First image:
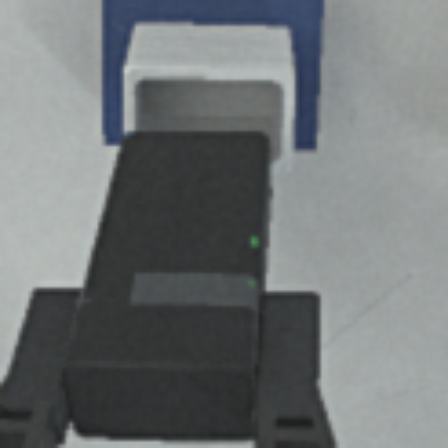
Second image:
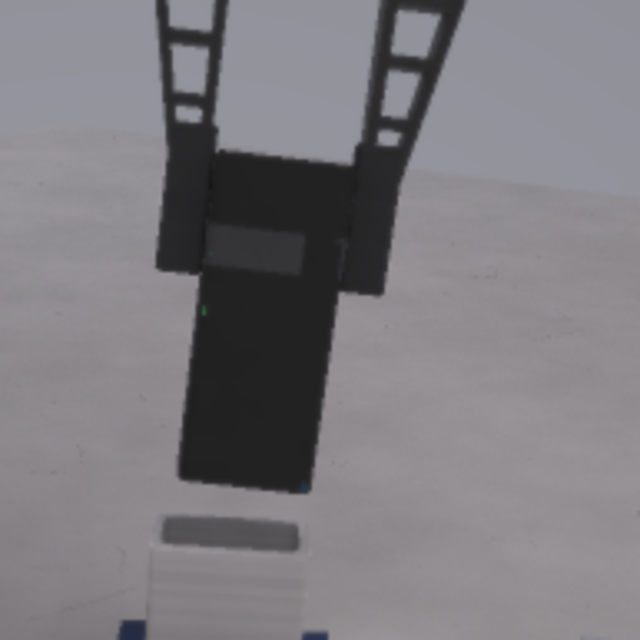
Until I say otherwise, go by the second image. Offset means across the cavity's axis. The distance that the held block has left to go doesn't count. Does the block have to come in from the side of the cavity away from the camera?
Yes

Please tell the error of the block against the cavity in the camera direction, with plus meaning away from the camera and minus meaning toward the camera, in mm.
+4.5 mm

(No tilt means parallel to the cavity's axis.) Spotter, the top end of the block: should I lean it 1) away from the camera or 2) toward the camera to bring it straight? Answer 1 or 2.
2

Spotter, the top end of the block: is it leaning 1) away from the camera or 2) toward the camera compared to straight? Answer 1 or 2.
1

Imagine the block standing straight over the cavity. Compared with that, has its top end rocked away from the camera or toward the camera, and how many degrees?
Away from the camera, 10 degrees.

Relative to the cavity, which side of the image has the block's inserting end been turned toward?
Left

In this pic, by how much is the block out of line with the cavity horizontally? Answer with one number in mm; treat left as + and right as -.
-1.5 mm

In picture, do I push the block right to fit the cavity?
No

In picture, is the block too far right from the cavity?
Yes
